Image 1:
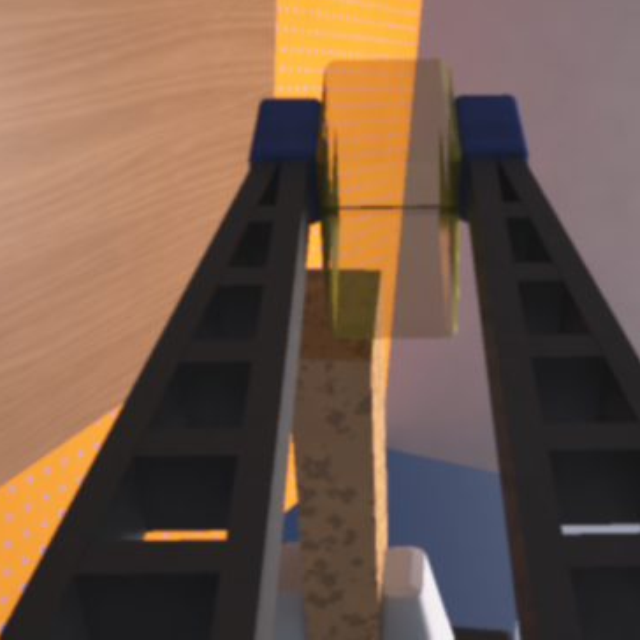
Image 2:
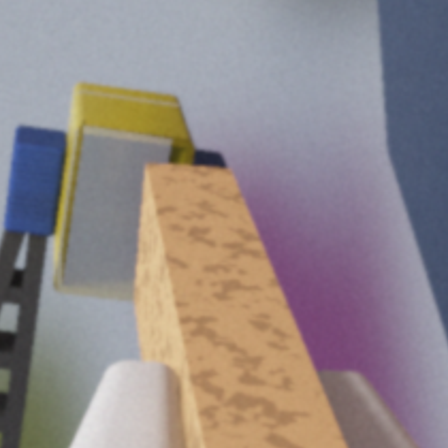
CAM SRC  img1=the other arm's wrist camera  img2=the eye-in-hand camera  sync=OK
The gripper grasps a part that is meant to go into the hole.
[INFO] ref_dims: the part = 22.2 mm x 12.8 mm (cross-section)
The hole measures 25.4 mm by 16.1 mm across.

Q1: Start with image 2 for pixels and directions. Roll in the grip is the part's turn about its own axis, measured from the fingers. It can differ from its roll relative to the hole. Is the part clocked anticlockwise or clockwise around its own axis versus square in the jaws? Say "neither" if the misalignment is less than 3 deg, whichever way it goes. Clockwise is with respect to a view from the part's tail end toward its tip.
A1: neither
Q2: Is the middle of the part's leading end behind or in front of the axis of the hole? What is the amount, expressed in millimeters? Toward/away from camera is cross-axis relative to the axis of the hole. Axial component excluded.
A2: 2 mm behind
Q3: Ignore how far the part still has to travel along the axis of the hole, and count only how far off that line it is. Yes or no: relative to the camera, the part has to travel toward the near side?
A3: Yes
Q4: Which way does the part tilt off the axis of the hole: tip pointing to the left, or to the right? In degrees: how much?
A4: 0 deg
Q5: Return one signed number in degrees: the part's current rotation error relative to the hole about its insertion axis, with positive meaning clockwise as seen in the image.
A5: -4
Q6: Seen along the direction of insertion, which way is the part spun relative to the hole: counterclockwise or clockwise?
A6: It's spun counterclockwise.
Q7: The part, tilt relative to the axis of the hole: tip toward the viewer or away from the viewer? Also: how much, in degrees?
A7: 0 deg
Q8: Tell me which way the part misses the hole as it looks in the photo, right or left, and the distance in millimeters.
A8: Right, 8 millimeters
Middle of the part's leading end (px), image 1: (336, 312)
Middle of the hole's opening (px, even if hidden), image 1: (390, 277)
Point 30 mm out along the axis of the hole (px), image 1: (392, 420)
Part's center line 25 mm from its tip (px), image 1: (341, 427)
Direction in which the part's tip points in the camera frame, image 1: [-0.01, -0.86, -0.51]
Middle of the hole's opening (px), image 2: (123, 217)
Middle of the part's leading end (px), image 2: (181, 235)
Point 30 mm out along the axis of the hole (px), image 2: (132, 288)
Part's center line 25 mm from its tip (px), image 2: (197, 297)
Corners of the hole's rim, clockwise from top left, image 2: (83, 133), (186, 147), (160, 297), (62, 285)
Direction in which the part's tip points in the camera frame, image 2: [-0.09, -0.35, 0.93]
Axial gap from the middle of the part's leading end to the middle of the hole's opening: 7 mm
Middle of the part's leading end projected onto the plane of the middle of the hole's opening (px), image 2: (177, 219)
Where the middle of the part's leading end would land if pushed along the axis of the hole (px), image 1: (334, 275)
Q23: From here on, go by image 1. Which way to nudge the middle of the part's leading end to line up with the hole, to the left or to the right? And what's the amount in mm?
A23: 9 mm right
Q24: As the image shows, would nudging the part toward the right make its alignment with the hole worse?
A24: No
